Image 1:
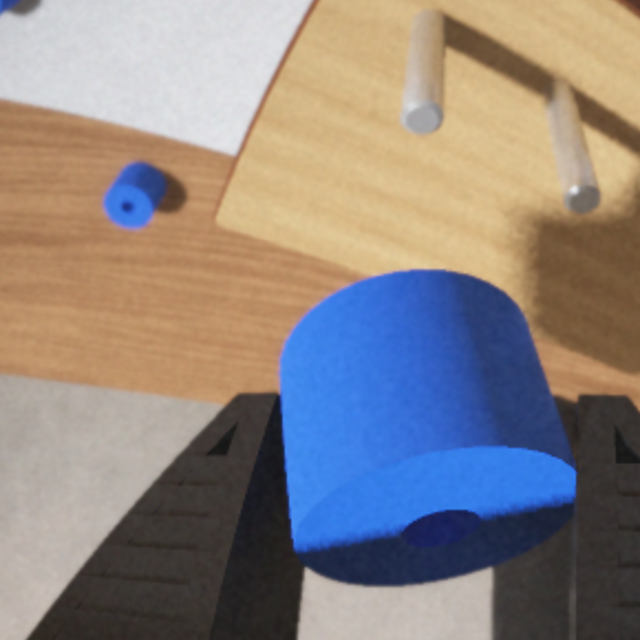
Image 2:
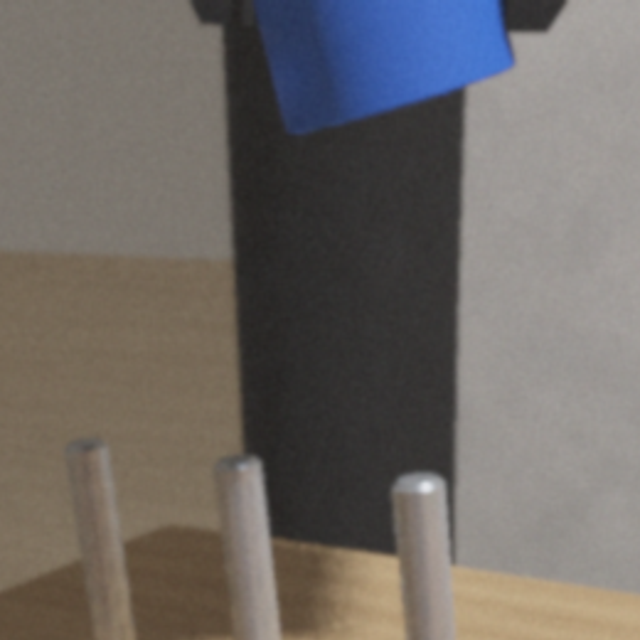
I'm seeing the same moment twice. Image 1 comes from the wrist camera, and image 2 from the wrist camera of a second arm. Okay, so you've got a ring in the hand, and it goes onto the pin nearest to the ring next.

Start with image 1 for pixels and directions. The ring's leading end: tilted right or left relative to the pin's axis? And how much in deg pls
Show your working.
Leading end at [406, 361]
20 mm back along its center line: [439, 522]
If it were straight, that would be at [407, 529]
The difference has a component of 32.4 px right
At about 10.45 px/mm, that's 32.4 / 10.45 = 3.1 mm
Its tail end leans asin(3.1 / 20) = 9° that way, so its leading end points left
Answer: 9° left
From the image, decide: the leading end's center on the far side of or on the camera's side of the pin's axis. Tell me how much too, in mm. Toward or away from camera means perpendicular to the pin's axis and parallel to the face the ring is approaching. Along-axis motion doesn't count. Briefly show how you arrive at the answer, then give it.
Image 1: leading end at [406, 361], pin at [422, 120]
Image 2: leading end at [400, 99], pin at [417, 478]
Let g be the gap along the axis, d the offset away from image 1's camera, and s the offset to the right in image 1
s ≈ -1.0 mm
In image 1 it looks 26.1 mm out along the axis: 0.52 g + 0.86 d + 0.01 s = 26.1
In image 2 it looks 44.9 mm out along the axis: 0.97 g + 0.26 d + 0.05 s = 44.9
Solving: g = 45.6 mm, d = 2.8 mm
Answer: 2.8 mm to the far side
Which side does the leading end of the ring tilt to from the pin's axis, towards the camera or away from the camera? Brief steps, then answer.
If it were straight, the ring would be seen about 52° from end-on
It's seen about 51° from end-on
Its tail end leans 52 - 51 = 1° towards the camera, so its leading end points away from the camera
Answer: away
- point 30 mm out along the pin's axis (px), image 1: [416, 246]
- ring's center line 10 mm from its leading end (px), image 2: [380, 12]
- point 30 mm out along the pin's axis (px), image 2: [398, 239]
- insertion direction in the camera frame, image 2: [0.12, 0.92, 0.38]
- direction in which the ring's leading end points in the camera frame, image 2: [0.28, 0.89, 0.36]
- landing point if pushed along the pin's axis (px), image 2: [429, 472]
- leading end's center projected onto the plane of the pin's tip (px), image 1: [414, 135]
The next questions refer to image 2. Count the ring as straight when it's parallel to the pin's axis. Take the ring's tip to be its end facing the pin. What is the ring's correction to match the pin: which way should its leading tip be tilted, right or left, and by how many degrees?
Left, 9 degrees
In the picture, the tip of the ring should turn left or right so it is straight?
left
